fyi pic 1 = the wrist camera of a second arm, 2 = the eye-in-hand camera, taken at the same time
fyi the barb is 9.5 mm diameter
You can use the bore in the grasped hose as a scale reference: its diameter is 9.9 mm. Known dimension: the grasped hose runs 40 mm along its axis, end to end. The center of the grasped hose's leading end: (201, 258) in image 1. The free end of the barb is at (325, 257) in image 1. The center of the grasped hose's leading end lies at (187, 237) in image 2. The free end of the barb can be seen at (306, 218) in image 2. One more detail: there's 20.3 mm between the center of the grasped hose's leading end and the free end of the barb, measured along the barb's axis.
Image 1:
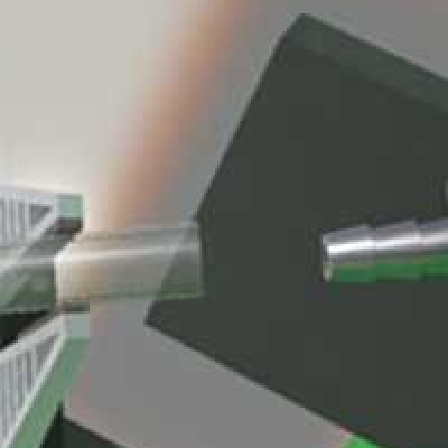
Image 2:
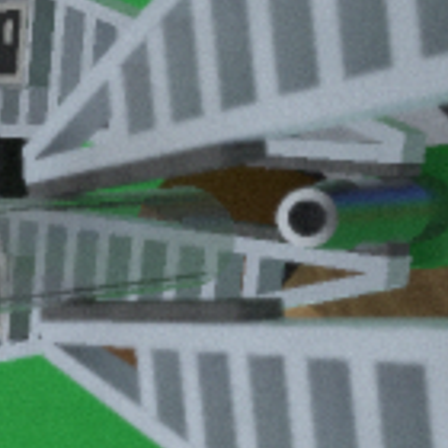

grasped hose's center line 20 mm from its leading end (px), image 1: (79, 269)
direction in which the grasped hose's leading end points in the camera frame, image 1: [0.99, -0.08, -0.11]
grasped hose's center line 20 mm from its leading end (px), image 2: (81, 247)
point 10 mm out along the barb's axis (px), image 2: (263, 222)
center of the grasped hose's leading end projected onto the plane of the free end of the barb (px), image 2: (278, 228)
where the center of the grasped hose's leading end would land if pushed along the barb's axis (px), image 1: (328, 247)
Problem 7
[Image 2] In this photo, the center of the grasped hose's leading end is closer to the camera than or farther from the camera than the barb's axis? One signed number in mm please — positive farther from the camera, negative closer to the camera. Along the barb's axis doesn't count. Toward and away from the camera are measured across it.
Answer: 3.5
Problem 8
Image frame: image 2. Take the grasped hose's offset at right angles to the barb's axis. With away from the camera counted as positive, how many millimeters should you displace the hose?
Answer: -3.5 mm
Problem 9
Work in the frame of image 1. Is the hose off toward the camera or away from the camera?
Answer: toward the camera
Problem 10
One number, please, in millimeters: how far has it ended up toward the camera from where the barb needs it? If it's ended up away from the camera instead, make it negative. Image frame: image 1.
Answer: +3.3 mm
